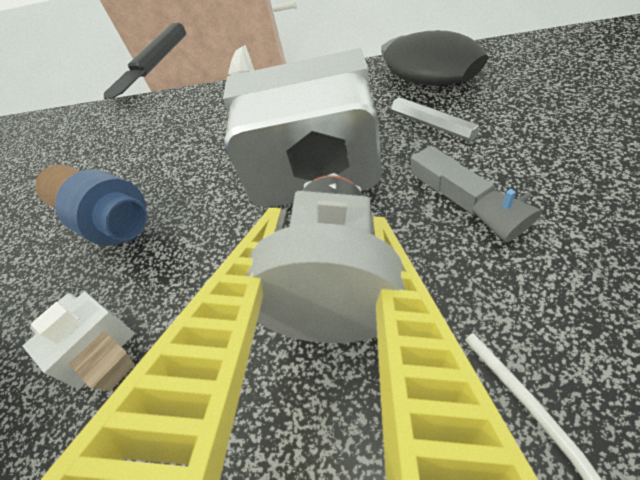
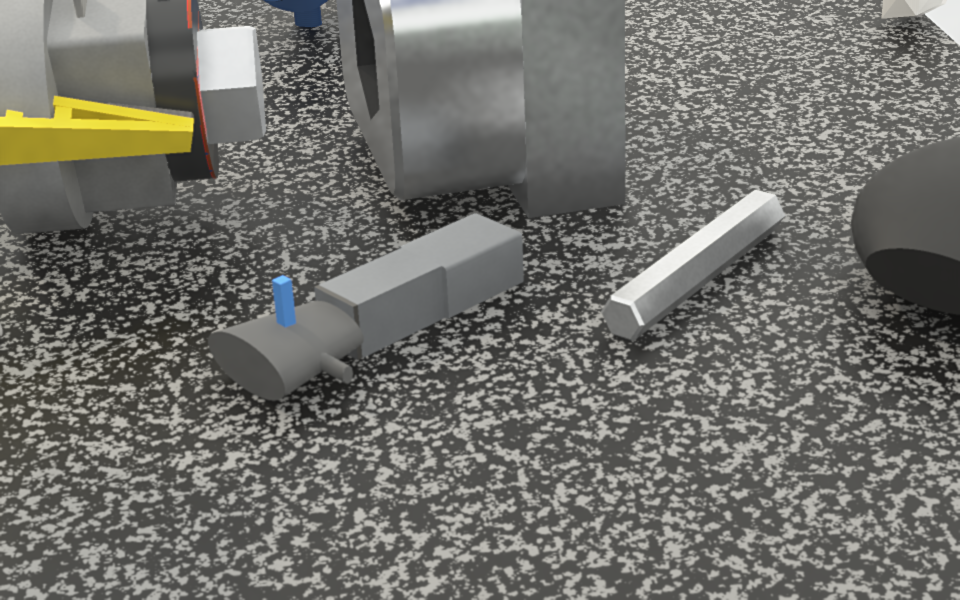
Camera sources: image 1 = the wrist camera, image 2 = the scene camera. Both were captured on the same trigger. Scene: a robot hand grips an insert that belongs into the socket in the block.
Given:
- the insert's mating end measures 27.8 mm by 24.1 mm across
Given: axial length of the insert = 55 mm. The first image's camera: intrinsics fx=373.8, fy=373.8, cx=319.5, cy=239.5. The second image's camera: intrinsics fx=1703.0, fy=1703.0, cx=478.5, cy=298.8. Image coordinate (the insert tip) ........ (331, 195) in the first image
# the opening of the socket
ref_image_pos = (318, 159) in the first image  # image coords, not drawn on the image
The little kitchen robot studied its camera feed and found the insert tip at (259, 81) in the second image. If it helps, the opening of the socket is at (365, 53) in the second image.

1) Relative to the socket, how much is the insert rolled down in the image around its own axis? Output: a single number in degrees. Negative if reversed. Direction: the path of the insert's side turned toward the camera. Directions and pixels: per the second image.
13

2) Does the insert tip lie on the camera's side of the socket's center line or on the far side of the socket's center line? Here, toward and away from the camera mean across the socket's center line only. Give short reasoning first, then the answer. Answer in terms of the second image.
The second image: tip at (259, 81), socket at (365, 53)
The first image: tip at (331, 195), socket at (318, 159)
Let g be the gap along the axis, d the offset away from the second image's camera, and s the offset downward in the second image
s ≈ 3.3 mm
In the second image it looks 23.9 mm out along the axis: 0.99 g + 0.14 d = 23.9
In the first image it looks 4.2 mm across the axis (right is positive): -0.9 d + 0.44 s = 4.2
Solving: g = 24.6 mm, d = -3.1 mm
Final answer: Camera's side

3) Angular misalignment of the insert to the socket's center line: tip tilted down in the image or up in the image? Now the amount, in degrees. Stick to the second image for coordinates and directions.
2° down

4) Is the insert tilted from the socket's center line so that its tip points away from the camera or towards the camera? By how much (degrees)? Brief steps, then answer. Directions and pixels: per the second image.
If it were straight, the insert would be seen about 85° from end-on
It's seen about 93° from end-on
Its rear end leans 93 - 85 = 8° away from the camera, so its tip points towards the camera
Final answer: 8° towards

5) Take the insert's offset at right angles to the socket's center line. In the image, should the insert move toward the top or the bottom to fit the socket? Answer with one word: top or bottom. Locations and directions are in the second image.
top

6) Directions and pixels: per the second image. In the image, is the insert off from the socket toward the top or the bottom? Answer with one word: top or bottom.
bottom

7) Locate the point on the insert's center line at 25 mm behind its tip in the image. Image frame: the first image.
(328, 240)

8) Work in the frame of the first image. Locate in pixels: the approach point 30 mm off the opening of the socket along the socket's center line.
(322, 203)

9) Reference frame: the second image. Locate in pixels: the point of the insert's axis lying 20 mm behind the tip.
(167, 89)

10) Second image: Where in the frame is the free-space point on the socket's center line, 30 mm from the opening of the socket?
(231, 70)

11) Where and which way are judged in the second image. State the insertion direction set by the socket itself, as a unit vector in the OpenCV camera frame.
[0.97, -0.15, 0.19]

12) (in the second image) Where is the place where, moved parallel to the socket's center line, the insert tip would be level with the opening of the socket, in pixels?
(369, 67)

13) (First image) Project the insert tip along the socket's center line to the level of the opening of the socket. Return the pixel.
(327, 160)

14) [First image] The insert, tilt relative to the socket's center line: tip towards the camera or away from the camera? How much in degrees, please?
1° towards
